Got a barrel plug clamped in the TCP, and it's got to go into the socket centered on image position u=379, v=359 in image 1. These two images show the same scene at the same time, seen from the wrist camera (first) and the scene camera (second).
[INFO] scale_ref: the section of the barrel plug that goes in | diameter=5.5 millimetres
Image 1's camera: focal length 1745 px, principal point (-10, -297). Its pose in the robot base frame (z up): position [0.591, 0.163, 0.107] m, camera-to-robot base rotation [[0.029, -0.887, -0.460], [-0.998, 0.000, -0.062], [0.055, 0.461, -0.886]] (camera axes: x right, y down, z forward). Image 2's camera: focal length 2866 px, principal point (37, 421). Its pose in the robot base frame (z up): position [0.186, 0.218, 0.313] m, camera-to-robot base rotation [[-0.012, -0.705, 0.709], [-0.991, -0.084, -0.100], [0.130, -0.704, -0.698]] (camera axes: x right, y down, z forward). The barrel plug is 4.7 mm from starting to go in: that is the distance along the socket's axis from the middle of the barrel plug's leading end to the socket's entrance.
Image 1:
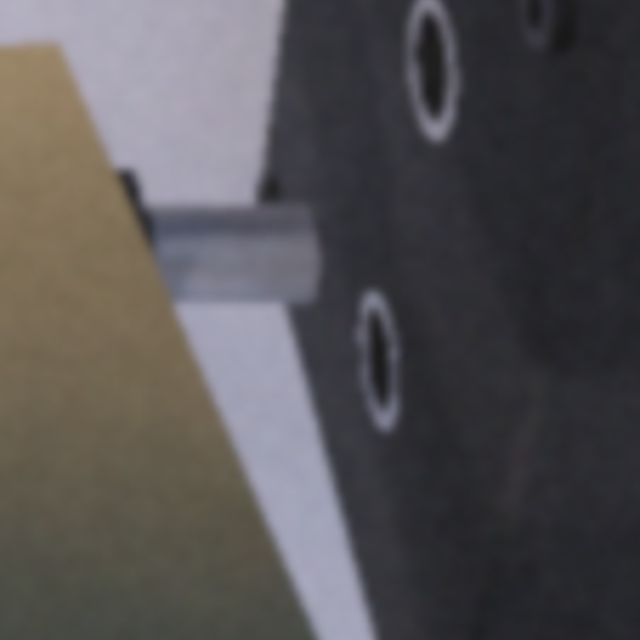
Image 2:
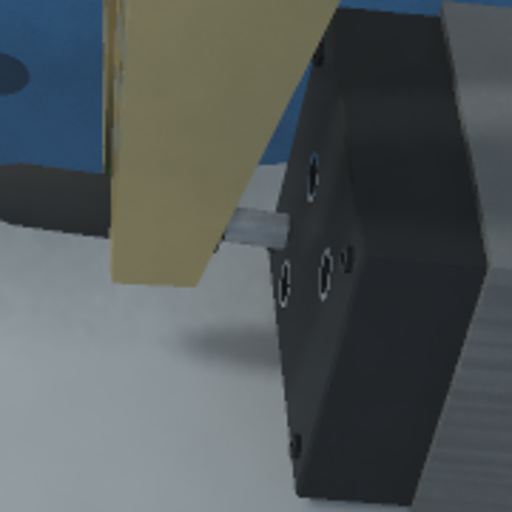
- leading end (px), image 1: (319, 253)
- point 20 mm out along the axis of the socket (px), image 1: (49, 368)
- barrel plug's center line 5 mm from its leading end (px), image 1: (234, 253)
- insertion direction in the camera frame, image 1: [1.00, 0.00, 0.06]
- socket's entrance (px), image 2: (325, 273)
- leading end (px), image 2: (290, 232)
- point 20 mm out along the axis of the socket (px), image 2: (194, 262)
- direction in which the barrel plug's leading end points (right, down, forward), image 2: [0.99, 0.13, 0.08]
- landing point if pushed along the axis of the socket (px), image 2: (320, 235)
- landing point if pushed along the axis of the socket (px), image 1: (398, 251)

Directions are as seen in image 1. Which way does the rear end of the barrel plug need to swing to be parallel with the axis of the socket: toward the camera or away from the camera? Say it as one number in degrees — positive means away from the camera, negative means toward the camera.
3.1

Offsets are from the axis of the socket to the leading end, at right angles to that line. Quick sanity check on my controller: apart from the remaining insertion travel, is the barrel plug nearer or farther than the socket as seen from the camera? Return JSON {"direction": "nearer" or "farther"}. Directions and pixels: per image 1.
{"direction": "nearer"}

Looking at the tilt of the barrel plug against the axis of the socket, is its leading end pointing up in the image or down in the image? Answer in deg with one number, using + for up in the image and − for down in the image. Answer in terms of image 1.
-1.0

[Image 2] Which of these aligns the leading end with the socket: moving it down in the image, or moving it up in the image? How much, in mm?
down, 5.7 mm

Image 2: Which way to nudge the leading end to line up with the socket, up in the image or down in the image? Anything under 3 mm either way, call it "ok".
down
